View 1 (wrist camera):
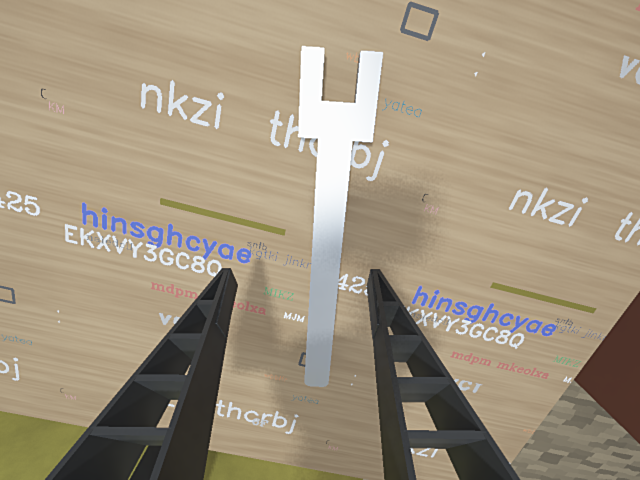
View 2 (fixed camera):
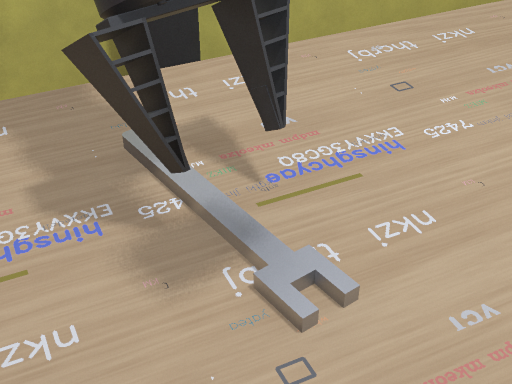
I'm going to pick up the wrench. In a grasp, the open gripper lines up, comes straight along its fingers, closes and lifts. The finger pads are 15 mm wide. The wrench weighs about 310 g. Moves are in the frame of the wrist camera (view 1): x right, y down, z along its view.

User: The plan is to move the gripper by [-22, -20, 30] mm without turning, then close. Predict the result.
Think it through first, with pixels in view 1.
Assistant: Open fingertips: [211, 235] and [321, 236]
Their height above the table: 6 mm
Way in: a finger hits the wrench at [322, 254].
Answer: A finger hits the wrench on the way in.

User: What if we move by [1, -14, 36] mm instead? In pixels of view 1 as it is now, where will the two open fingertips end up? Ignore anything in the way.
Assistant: [253, 246] and [359, 247]

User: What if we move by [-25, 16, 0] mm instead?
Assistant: [183, 309] and [316, 310]
